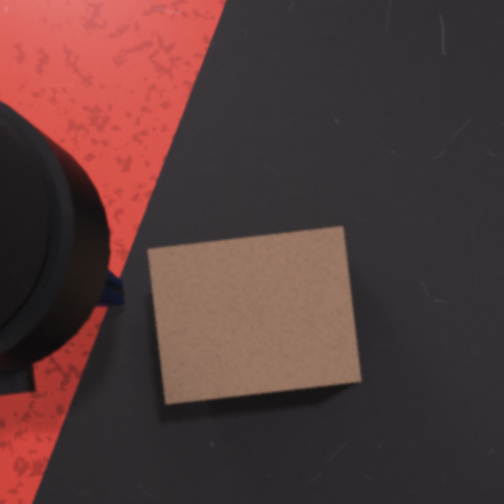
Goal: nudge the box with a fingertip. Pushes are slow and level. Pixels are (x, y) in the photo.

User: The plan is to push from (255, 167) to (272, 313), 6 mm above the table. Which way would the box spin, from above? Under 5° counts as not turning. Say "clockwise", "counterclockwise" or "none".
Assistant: none
